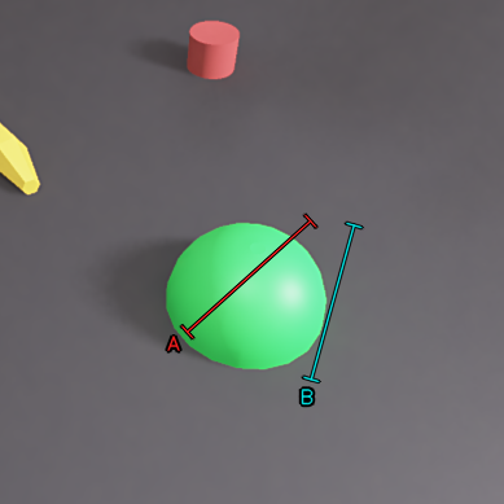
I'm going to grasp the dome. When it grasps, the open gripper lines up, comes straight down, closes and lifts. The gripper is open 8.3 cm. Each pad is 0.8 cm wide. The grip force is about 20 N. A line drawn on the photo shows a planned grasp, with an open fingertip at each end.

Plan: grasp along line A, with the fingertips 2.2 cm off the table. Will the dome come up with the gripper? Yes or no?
No
